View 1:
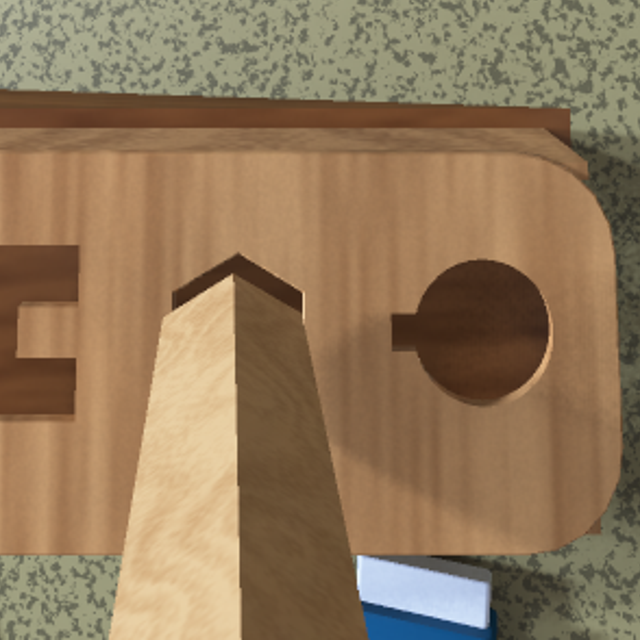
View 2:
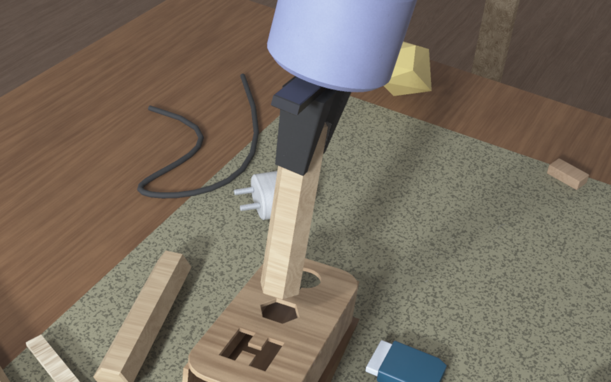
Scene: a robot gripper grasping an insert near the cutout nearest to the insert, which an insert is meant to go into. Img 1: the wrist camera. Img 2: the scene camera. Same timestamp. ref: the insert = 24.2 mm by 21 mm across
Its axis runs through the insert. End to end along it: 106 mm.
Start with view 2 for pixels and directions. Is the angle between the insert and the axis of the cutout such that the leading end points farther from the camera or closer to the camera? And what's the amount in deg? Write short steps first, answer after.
Leading end at (279, 290)
50 mm back along its center line: (291, 213)
If it were straight, that would be at (289, 216)
The difference has a component of 3.1 px farther from the camera
At about 0.87 px/mm, that's 3.1 / 0.87 = 3.6 mm
Its rear end leans asin(3.6 / 50) = 4° that way, so its leading end points closer to the camera
Final answer: closer, 4°

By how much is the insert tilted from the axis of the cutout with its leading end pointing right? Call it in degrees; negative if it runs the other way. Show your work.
Leading end at (279, 290)
50 mm back along its center line: (291, 213)
If it were straight, that would be at (289, 216)
The difference has a component of 1.9 px right
At about 1.79 px/mm, that's 1.9 / 1.79 = 1.1 mm
Its rear end leans asin(1.1 / 50) = 1° that way, so its leading end points left
Final answer: -1

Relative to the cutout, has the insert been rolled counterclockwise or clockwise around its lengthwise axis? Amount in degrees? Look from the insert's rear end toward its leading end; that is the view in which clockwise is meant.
0°

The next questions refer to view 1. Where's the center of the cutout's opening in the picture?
(238, 332)

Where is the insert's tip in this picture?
(232, 354)

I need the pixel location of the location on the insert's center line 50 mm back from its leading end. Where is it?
(235, 549)

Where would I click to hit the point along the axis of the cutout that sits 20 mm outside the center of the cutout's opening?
(229, 384)

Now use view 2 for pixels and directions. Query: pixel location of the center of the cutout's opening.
(279, 310)

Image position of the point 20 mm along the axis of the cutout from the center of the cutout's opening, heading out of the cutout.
(283, 282)

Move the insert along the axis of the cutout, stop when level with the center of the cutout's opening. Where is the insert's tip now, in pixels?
(276, 309)

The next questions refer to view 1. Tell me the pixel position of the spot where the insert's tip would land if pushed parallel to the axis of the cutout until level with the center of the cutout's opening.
(238, 320)
